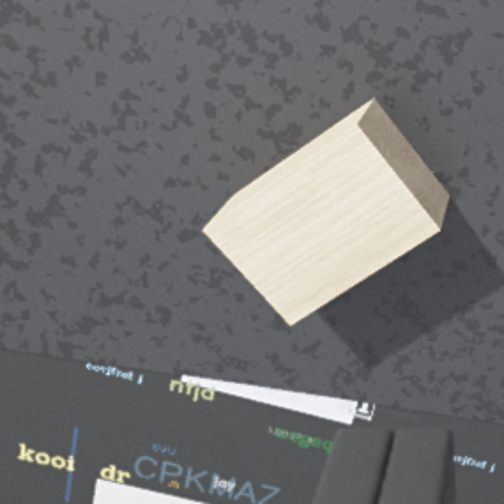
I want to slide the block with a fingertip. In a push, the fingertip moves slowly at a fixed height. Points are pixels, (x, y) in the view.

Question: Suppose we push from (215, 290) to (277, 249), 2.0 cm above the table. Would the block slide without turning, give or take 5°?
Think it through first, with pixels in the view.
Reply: In the view, it goes mostly right.
The center of mass is at (332, 211).
The push's line passes through the center of mass.
Pushing right, through the center of mass, slides it with almost no turn.
Answer: Yes
